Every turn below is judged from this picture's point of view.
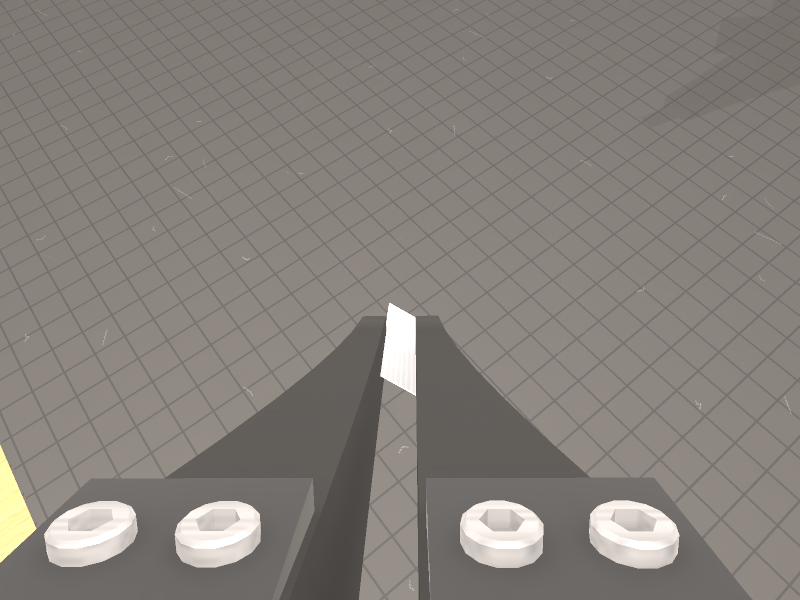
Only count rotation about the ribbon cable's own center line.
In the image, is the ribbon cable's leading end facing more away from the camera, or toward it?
Away
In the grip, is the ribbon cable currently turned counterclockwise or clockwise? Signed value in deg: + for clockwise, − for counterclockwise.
31
